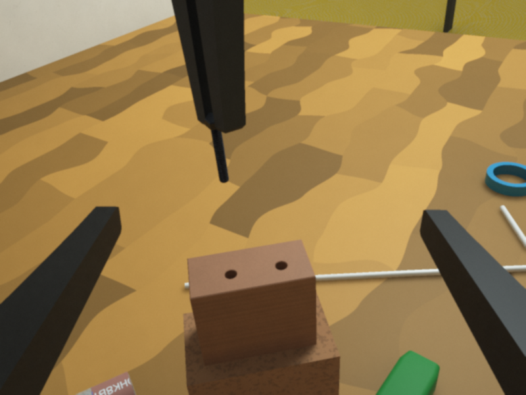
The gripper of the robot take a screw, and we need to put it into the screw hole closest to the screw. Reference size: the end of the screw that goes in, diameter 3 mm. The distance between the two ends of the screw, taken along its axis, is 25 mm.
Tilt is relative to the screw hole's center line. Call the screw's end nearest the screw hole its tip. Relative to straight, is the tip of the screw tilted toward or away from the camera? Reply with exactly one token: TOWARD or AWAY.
AWAY
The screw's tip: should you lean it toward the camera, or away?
toward
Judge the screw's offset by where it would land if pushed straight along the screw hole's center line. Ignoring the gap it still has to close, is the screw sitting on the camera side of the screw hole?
No
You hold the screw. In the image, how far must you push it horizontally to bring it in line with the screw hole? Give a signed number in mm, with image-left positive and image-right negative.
+2.3 mm
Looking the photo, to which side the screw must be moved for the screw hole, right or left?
Left
